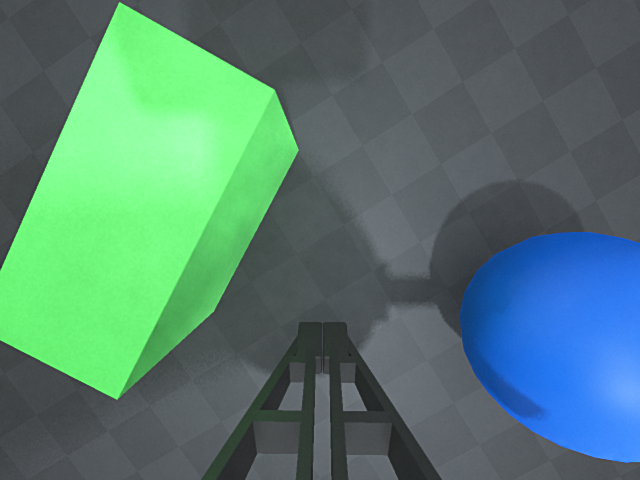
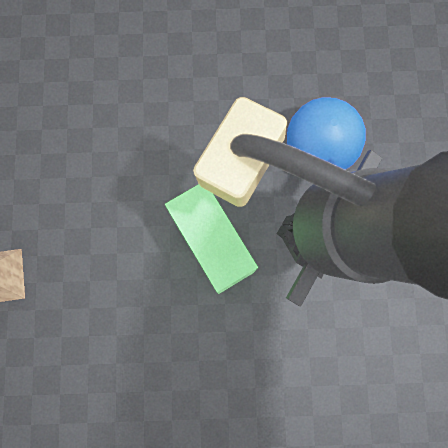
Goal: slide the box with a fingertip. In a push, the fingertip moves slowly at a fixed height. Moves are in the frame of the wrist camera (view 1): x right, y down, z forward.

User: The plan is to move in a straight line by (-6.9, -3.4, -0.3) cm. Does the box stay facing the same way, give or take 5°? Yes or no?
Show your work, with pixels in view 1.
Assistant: The push goes from (322, 329) to (152, 246).
In view 1, it goes mostly left.
The center of mass is at (183, 213). Projected to the push's height, it's at (209, 212).
The push's line passes below the center of mass.
Pushing left, below the center of mass, turns it clockwise.
Answer: No

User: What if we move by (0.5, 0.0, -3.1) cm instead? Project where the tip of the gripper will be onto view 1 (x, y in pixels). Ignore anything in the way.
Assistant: (340, 360)
